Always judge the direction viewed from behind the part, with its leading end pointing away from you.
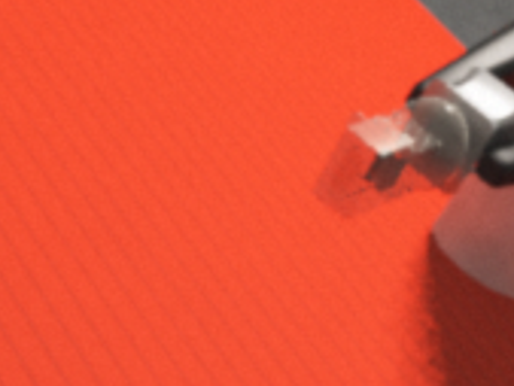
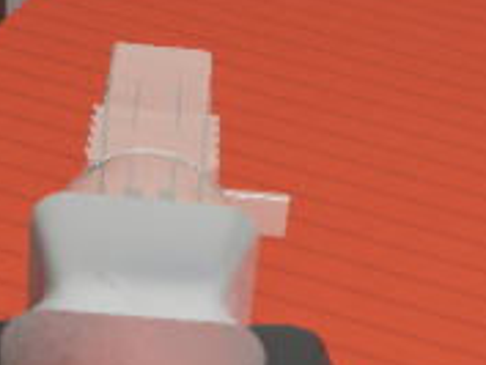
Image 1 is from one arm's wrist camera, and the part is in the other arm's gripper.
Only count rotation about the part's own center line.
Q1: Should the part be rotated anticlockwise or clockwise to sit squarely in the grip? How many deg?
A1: 4° anticlockwise

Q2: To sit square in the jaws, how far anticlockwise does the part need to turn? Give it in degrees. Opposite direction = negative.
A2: 4

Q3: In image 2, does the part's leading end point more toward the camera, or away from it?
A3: away
